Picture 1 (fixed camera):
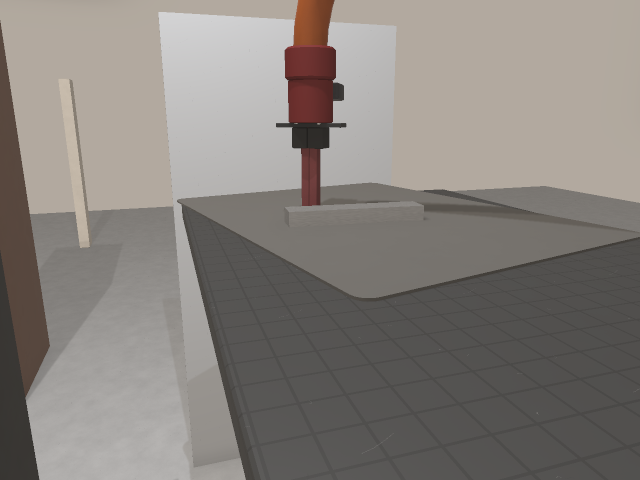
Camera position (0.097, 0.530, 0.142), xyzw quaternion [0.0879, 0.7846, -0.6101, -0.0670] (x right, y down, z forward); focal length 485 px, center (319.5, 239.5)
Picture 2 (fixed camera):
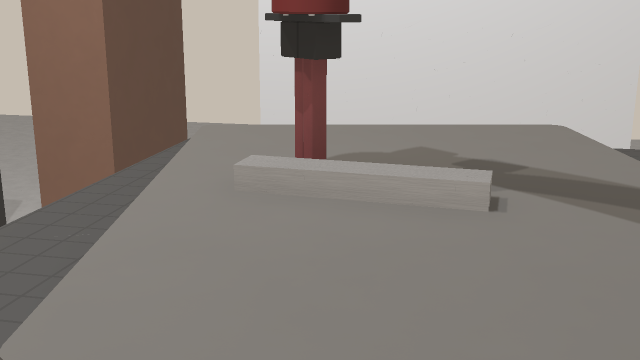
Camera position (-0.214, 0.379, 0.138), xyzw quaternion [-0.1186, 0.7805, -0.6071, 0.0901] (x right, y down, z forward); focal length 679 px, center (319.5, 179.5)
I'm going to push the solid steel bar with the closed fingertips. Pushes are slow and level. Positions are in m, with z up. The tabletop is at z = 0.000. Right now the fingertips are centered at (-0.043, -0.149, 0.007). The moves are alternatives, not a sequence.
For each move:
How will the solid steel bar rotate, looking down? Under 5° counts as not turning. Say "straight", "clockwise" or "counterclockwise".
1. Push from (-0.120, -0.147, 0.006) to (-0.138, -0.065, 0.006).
clockwise
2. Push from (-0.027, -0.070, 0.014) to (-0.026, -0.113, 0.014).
clockwise
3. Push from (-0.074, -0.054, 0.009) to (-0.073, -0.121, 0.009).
clockwise
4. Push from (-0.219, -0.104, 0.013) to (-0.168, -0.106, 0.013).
straight
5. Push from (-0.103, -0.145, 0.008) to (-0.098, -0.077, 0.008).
clockwise
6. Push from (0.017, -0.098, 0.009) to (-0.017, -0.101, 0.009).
straight
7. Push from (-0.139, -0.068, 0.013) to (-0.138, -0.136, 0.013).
counterclockwise
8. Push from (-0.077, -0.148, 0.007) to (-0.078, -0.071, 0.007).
counterclockwise
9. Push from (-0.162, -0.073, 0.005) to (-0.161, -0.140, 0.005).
counterclockwise
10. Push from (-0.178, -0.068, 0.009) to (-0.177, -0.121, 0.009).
counterclockwise
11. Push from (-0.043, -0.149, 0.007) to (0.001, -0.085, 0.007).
counterclockwise
